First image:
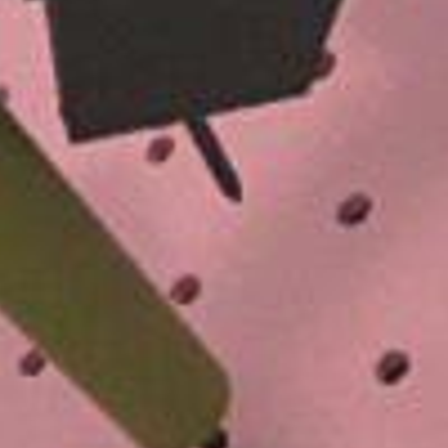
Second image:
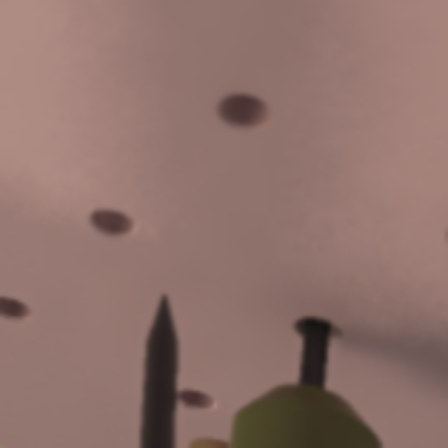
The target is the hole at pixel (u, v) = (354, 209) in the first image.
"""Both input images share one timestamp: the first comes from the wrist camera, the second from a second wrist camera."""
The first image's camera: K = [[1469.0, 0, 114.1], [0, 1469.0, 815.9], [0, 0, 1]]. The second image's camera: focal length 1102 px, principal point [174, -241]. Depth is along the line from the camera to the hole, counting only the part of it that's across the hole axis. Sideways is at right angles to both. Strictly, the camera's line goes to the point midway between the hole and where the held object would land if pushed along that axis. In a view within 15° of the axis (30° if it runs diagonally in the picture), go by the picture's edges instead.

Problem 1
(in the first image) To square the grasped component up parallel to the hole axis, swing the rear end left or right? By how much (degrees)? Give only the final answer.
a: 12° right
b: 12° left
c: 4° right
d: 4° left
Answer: d
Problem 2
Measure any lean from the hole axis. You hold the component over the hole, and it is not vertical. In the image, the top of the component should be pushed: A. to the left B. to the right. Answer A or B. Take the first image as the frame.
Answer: A
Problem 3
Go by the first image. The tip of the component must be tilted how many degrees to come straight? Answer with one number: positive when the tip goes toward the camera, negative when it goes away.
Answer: +8°
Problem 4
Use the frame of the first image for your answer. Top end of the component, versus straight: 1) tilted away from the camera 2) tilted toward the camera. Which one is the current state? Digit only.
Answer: 2
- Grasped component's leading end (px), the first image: [239, 203]
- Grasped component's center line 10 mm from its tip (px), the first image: [205, 140]
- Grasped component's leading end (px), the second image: [164, 295]
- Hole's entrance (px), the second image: [244, 113]
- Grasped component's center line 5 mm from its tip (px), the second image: [160, 381]
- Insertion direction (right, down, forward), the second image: [0.20, -0.58, 0.79]
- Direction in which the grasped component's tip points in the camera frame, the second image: [0.04, -0.57, 0.82]
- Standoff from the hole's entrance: 8.3 mm
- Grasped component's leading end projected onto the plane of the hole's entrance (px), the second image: [190, 174]
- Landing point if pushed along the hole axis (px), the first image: [275, 255]
